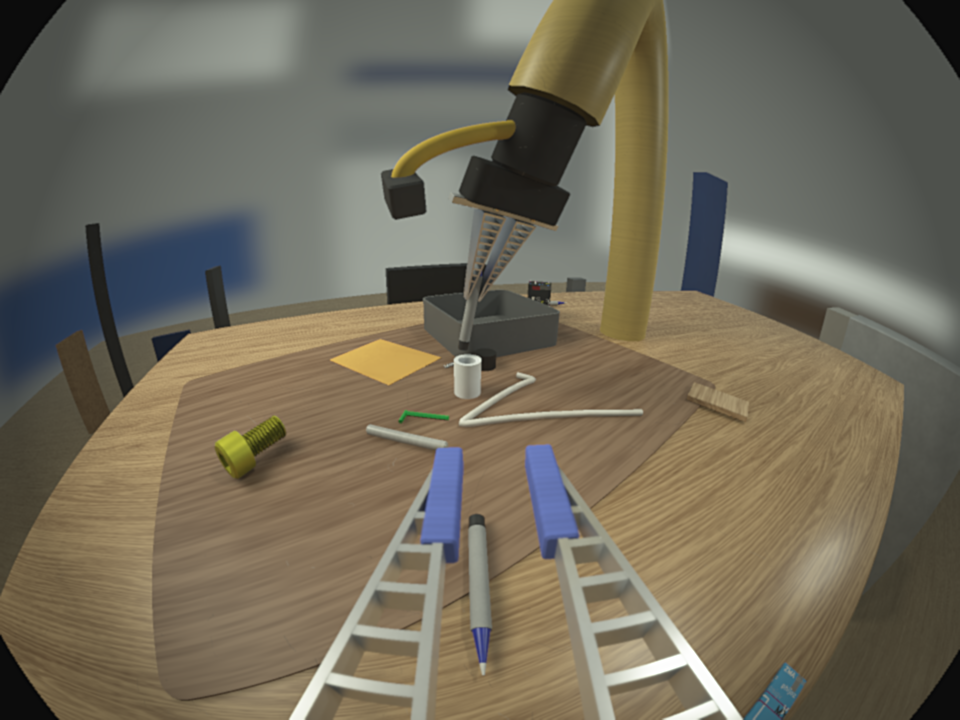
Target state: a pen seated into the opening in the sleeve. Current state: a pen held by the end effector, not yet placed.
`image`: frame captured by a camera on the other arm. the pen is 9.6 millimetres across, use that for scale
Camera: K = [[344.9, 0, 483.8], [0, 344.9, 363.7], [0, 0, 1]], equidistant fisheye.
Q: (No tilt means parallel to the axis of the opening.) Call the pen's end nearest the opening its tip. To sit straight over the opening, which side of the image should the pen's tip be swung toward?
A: Right

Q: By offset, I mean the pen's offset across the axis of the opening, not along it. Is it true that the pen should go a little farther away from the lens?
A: No

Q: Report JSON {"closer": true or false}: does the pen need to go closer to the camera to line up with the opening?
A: {"closer": true}

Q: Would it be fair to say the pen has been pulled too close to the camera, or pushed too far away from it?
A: pushed

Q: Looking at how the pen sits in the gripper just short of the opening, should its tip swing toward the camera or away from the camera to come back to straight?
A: Its tip should swing 5° away from the camera.

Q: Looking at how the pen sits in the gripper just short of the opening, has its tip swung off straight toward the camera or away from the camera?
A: Its tip has swung 5° toward the camera.

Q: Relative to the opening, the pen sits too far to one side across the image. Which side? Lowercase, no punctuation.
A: left
